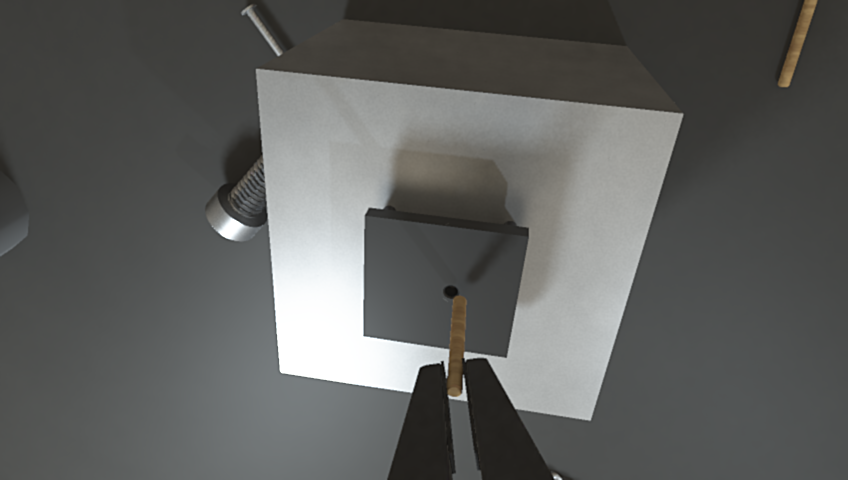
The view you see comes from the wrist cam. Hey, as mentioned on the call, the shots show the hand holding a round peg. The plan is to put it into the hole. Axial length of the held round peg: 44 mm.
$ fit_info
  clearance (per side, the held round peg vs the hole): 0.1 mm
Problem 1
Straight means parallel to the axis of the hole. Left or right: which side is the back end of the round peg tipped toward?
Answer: Right
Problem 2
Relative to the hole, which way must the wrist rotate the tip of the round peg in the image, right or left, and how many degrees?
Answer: Right, 3 degrees
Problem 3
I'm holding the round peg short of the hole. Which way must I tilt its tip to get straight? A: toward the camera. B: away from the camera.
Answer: A
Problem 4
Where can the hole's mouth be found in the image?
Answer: (451, 291)
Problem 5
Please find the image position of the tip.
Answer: (459, 300)
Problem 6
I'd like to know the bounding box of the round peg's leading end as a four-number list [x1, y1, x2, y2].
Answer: [454, 296, 464, 304]
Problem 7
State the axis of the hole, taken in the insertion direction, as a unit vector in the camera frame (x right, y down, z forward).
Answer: [0.15, -0.49, 0.86]
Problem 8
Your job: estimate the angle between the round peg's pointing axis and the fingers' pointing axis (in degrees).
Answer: 7°
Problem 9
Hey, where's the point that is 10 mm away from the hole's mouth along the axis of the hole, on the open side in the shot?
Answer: (447, 309)
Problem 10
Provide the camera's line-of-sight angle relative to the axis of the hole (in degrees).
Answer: 35°
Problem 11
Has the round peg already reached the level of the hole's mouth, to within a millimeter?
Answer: No
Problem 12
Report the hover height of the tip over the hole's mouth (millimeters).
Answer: 4.0 mm
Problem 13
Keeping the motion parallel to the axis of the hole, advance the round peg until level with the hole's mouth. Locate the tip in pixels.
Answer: (460, 293)
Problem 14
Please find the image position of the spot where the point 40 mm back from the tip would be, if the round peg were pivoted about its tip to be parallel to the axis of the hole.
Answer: (446, 383)
